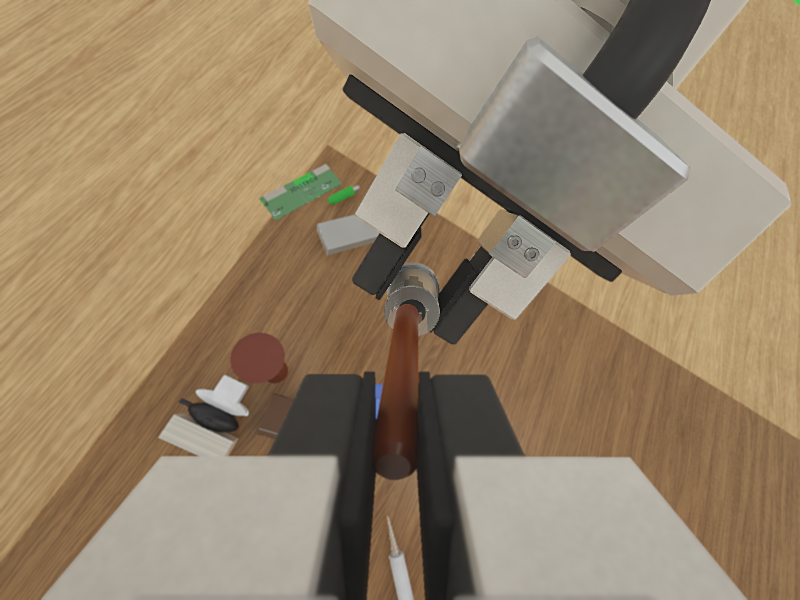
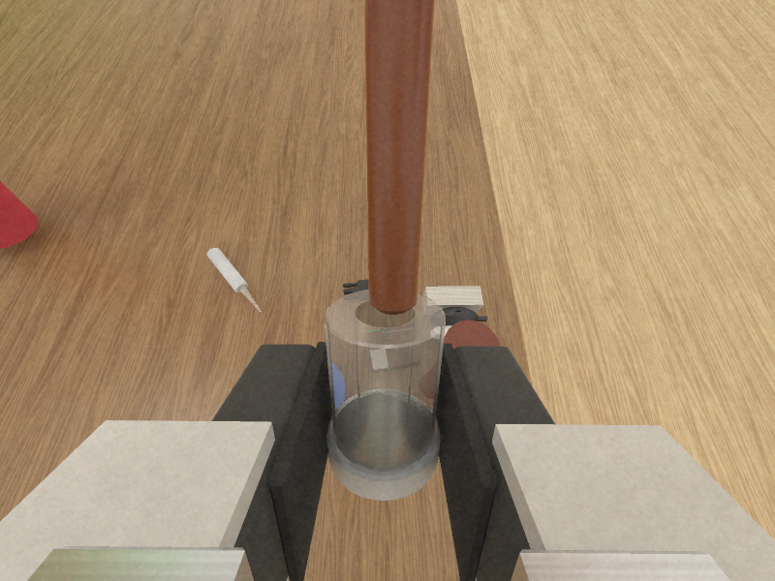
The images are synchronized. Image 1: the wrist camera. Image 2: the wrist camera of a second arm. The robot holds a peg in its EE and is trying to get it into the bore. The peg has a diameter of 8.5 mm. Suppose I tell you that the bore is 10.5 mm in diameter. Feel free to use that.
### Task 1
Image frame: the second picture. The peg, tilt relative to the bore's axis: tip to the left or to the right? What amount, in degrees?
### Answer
0.0°
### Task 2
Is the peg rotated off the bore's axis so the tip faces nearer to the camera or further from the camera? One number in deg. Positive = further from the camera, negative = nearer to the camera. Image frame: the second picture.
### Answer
-0.3
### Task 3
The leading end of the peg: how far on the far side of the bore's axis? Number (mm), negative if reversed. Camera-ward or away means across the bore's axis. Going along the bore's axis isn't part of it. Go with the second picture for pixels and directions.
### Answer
+1
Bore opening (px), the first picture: (411, 312)
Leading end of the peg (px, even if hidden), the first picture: (407, 313)
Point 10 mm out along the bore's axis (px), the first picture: (411, 322)
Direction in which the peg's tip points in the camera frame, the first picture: [0.06, -0.35, 0.94]
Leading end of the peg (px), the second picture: (392, 306)
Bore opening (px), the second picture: (385, 311)
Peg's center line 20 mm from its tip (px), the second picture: (395, 188)
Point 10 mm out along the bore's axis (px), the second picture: (385, 257)
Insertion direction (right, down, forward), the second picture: [-0.01, 0.90, 0.43]
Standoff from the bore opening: 0 mm
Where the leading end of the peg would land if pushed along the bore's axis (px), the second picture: (392, 309)
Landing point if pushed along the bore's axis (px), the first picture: (407, 312)
